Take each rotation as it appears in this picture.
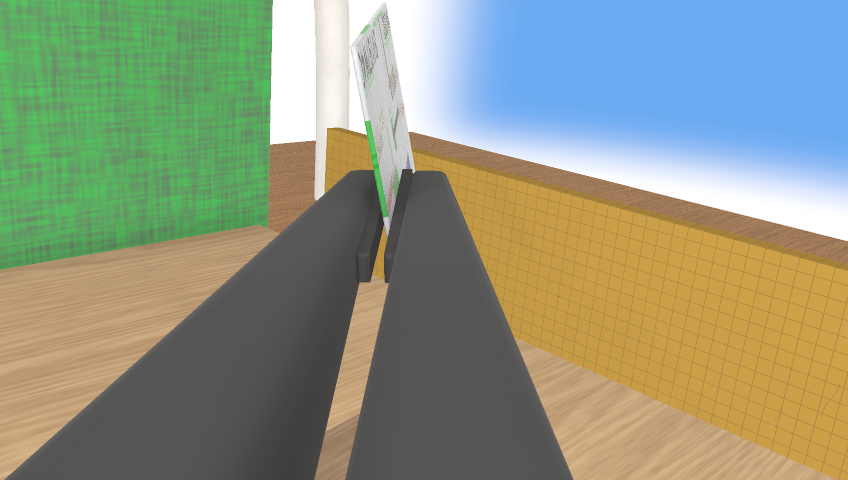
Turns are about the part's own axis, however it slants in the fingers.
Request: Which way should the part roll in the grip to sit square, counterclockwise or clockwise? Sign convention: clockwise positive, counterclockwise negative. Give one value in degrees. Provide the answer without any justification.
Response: 9
